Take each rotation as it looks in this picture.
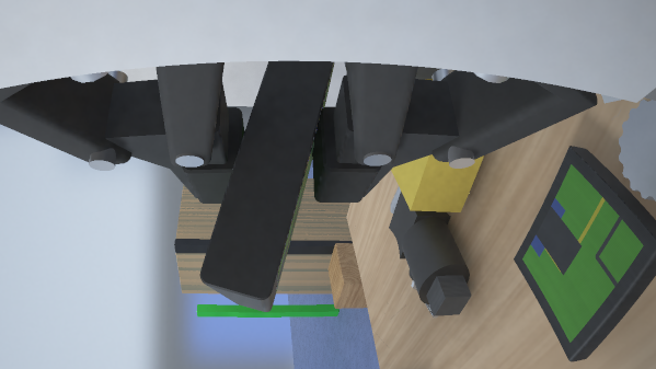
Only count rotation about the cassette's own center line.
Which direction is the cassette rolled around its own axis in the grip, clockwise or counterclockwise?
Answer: clockwise
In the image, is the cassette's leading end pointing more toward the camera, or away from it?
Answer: away
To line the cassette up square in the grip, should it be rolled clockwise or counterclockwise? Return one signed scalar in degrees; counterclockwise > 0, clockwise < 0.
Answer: +16
